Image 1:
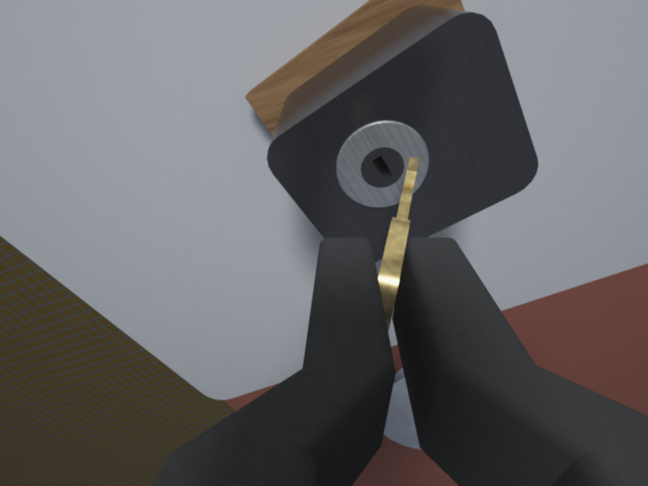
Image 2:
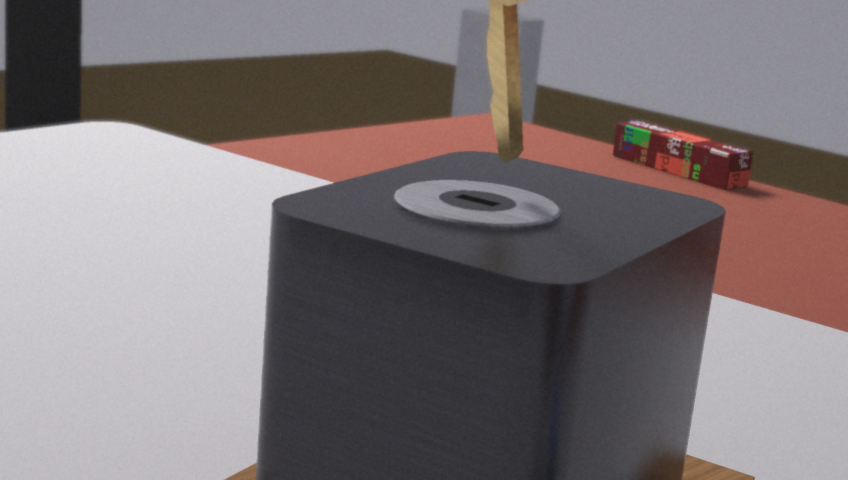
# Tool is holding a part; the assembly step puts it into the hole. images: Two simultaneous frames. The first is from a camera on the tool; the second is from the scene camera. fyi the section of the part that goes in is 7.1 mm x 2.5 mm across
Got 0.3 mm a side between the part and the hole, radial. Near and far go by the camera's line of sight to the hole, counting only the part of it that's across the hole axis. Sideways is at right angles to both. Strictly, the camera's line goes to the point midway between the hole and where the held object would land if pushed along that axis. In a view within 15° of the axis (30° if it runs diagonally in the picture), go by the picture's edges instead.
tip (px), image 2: (508, 157)
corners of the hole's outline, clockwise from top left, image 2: (453, 197), (462, 194), (501, 203), (492, 207)

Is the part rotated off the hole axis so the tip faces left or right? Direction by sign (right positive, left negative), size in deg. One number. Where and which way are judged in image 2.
8.0

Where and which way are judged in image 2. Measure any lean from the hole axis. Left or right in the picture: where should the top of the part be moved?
Right
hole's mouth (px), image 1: (382, 168)

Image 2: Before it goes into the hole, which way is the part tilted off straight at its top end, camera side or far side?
Camera side

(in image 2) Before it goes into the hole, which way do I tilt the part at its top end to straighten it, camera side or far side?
Far side
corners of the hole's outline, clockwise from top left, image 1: (371, 160), (381, 155), (392, 175), (383, 180)

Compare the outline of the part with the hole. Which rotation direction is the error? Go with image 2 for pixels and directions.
Clockwise

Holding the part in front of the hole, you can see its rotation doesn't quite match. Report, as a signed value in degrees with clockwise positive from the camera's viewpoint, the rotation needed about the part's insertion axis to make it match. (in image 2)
-33.3 degrees

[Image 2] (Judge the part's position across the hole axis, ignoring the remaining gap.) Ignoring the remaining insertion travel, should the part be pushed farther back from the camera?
No.
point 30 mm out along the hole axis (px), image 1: (399, 220)
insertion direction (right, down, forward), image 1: [0.00, -0.58, 0.82]
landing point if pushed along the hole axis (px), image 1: (409, 152)
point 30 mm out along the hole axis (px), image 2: (496, 21)
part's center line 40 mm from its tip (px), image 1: (391, 271)
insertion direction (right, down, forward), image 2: [-0.09, 0.96, 0.28]
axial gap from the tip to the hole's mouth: 6.2 mm
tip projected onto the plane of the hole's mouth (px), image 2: (504, 192)
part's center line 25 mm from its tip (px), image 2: (501, 26)
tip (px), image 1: (414, 160)
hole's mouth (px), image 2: (477, 200)
